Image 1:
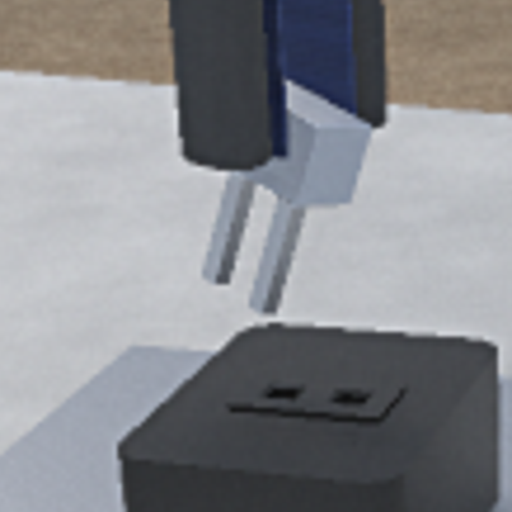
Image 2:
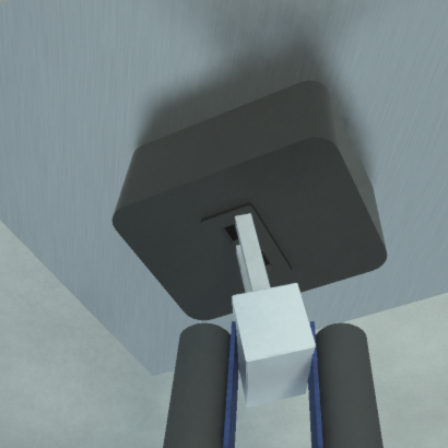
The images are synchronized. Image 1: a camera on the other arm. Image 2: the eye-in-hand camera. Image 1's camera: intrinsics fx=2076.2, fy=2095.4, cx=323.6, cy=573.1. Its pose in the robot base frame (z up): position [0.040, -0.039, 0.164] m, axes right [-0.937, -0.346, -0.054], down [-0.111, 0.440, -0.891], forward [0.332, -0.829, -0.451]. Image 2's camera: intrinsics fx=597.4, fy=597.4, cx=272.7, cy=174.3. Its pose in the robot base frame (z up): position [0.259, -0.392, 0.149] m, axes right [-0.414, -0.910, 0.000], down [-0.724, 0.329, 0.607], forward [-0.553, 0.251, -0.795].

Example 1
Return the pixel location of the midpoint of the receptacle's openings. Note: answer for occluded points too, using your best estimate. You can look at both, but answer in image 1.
(316, 393)
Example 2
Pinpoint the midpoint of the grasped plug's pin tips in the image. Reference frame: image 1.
(238, 295)
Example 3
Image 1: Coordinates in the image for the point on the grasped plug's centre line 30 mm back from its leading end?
(285, 125)
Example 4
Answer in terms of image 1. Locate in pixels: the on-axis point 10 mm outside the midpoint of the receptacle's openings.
(313, 336)
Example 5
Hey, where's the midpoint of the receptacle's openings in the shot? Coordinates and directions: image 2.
(247, 248)
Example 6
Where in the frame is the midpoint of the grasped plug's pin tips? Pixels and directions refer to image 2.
(243, 234)
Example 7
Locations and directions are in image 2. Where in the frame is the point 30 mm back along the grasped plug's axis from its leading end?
(273, 356)
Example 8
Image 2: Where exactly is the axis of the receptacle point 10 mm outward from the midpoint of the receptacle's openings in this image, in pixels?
(246, 276)
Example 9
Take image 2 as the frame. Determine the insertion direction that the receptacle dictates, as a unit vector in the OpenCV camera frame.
[0.00, -0.61, 0.79]
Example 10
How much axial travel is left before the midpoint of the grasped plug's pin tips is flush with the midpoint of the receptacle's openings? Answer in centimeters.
1.34 cm
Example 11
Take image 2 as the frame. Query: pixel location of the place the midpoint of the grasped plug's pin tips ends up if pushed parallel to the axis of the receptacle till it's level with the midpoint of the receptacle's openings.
(245, 197)
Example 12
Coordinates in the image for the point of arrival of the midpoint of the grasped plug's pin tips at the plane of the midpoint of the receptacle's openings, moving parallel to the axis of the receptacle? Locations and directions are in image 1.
(243, 370)
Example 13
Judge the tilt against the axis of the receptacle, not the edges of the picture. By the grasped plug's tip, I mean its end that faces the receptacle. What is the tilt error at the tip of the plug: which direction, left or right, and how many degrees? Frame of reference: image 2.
Left, 14°
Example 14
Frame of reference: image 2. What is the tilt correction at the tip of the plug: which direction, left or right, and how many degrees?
Right, 14°
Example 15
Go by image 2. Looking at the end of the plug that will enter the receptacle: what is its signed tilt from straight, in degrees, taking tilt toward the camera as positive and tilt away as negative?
13°
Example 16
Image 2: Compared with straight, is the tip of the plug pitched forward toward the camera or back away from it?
The tip is pitched forward toward the camera.
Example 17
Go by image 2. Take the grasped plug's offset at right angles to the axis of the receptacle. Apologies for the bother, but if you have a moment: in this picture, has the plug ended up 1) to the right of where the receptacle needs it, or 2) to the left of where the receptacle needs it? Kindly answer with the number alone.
2
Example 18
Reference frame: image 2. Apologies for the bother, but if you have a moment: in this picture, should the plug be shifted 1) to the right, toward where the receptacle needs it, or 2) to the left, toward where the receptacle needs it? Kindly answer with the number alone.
1
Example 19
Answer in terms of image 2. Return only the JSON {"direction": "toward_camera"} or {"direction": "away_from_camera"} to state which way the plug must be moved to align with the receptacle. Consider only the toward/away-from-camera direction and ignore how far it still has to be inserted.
{"direction": "away_from_camera"}
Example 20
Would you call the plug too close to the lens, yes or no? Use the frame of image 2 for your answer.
Yes
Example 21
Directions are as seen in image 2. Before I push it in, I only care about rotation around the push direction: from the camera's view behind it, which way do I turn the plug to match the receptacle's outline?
Counterclockwise
